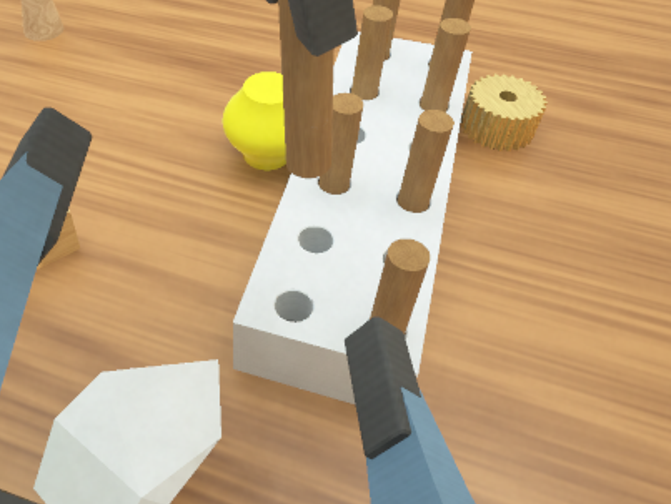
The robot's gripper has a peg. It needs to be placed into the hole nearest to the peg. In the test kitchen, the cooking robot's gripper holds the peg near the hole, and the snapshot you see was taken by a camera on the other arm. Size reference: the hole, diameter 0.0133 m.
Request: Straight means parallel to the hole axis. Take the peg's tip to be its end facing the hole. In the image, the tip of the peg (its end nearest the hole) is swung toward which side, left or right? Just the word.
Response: right

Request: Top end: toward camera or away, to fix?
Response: away

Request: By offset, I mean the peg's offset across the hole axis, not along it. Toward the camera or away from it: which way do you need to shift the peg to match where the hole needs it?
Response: Toward
